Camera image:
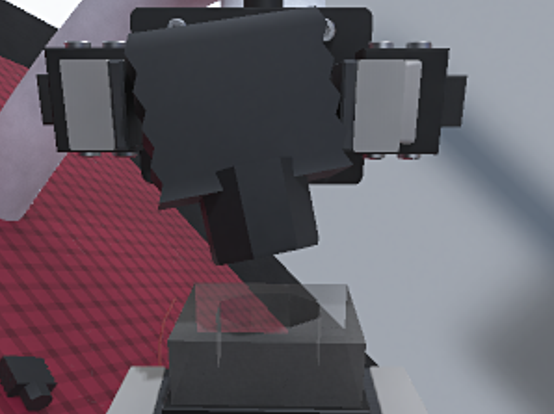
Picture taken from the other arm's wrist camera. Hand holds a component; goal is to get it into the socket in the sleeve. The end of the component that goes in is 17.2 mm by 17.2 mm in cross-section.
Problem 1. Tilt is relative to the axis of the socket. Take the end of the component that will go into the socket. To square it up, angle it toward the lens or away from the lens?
Away from the lens
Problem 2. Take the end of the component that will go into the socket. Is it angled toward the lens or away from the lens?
Toward the lens
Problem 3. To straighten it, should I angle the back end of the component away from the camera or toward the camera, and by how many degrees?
Toward the camera, 13 degrees
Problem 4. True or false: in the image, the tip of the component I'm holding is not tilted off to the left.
True
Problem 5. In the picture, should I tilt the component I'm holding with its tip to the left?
Yes
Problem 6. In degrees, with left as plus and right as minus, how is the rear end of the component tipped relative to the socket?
+12°
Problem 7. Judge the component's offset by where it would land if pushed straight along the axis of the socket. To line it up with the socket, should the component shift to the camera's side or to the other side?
the other side
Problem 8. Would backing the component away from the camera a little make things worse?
No
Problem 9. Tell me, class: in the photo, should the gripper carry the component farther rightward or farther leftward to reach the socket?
It should carry it farther rightward.
